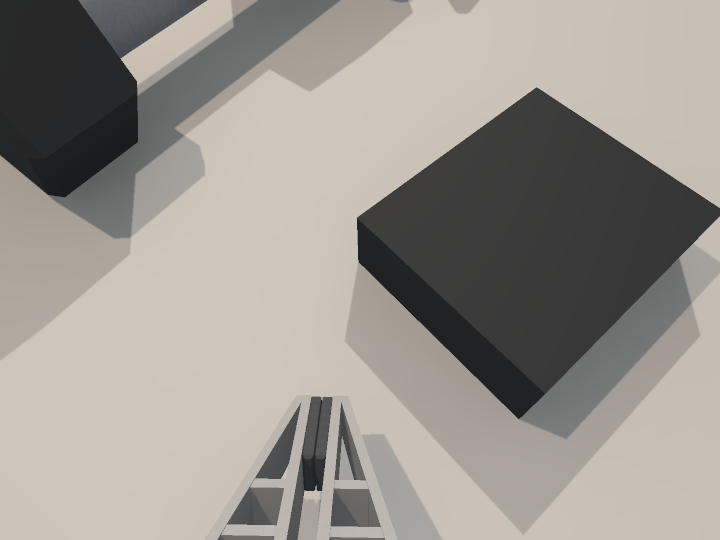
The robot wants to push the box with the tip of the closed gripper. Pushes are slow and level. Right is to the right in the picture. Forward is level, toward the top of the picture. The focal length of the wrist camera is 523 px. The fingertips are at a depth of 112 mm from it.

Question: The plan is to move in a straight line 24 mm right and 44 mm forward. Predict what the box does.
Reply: It slides, and turns clockwise by about 15° (seen from above).
